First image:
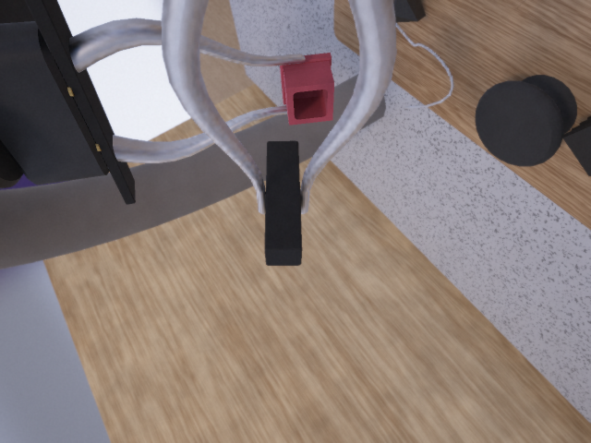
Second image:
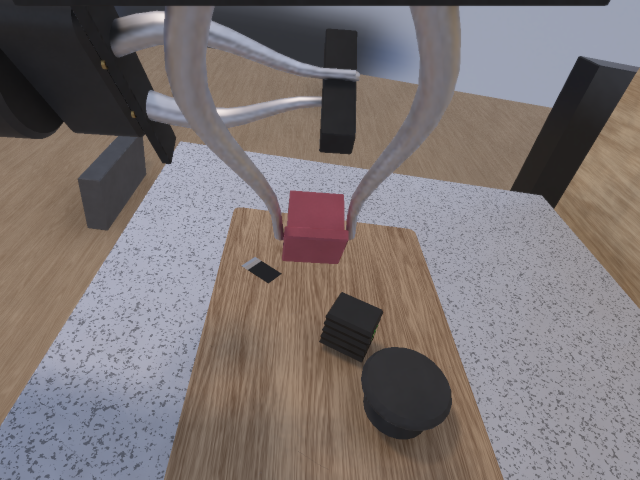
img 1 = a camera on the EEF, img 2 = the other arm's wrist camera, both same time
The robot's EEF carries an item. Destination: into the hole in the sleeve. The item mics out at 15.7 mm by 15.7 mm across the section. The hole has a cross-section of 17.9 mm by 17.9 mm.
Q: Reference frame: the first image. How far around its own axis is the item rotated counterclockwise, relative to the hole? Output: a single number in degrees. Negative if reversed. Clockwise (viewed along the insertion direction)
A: -3

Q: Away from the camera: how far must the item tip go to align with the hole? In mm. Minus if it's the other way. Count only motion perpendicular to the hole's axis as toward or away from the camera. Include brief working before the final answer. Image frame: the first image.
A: The first image: leading end at [282, 151], hole at [310, 105]
The second image: leading end at [336, 144], hole at [314, 205]
Let g be the gap along the axis, d the offset away from the first image's camera, and s the offset to the right in the first image
s ≈ -17.9 mm
In the first image it looks 19.2 mm out along the axis: 0.65 g + 0.76 d + 0.05 s = 19.2
In the second image it looks 28.2 mm out along the axis: 0.87 g - 0.08 d - 0.49 s = 28.2
Solving: g = 23.0 mm, d = 6.8 mm
Answer: -6.8

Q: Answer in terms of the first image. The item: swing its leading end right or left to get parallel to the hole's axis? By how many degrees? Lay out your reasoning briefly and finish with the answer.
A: Leading end at [282, 151]
50 mm back along its center line: [283, 235]
If it were straight, that would be at [292, 233]
The difference has a component of 9.7 px left
At about 2.26 px/mm, that's 9.7 / 2.26 = 4.3 mm
Its rear end leans asin(4.3 / 50) = 5° that way, so its leading end points right
Answer: left, 5°

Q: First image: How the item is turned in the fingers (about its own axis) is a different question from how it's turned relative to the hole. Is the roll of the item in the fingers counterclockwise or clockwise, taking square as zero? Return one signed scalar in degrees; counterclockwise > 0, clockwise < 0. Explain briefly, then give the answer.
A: Across its leading end, its midline runs from [268, 151] to [297, 151]
Square in the fingers, that would run from [268, 151] to [297, 151]
So it's rolled about 0°
Answer: 0
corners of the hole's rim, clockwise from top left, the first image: [292, 92], [327, 88], [327, 116], [294, 120]
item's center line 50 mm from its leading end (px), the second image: [339, 58]
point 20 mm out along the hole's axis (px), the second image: [315, 170]
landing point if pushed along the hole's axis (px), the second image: [336, 187]
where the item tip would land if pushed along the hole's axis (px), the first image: [279, 120]

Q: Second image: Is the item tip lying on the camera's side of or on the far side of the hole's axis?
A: camera's side

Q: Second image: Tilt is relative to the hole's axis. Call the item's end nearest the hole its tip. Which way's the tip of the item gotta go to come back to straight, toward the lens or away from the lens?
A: Toward

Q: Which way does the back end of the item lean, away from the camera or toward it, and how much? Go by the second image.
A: Toward the camera, 5 degrees.
